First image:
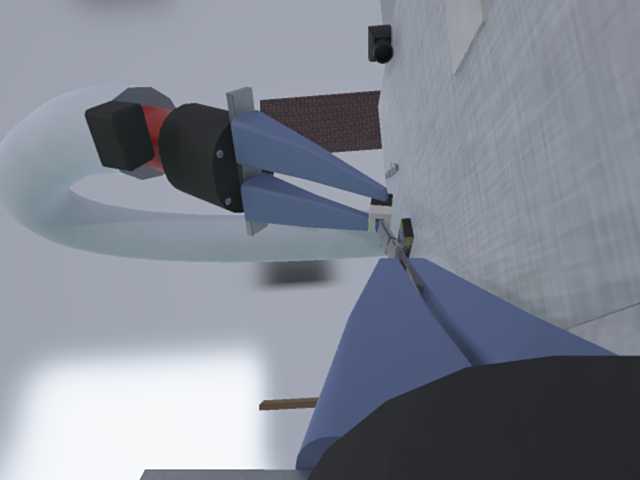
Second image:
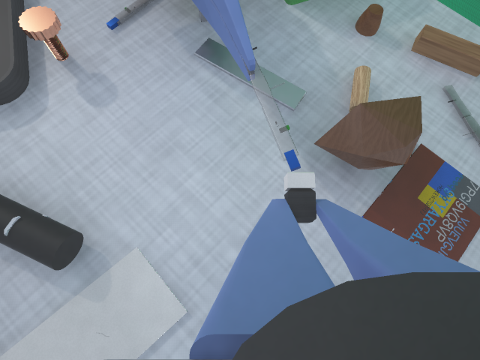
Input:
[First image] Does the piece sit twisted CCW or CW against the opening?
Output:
It sits twisted 12° CW.
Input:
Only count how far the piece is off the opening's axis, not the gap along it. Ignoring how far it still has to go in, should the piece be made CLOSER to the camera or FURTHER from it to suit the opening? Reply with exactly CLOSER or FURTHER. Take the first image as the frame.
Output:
FURTHER
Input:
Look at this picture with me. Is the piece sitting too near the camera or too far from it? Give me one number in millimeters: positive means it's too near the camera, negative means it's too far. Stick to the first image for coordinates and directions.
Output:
+1 mm
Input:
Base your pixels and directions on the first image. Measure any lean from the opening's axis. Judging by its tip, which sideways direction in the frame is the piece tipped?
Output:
Left
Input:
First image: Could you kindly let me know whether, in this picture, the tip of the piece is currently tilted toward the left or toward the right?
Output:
The tip is tilted toward the left.
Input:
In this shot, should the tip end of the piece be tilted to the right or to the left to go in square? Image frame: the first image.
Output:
It should be tilted to the right.
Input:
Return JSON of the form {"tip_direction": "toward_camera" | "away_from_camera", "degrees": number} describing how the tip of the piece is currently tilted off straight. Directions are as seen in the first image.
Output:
{"tip_direction": "away_from_camera", "degrees": 19}
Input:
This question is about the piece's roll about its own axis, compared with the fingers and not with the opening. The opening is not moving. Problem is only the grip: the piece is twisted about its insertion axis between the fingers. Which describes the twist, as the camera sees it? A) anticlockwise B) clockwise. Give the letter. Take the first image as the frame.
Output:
B
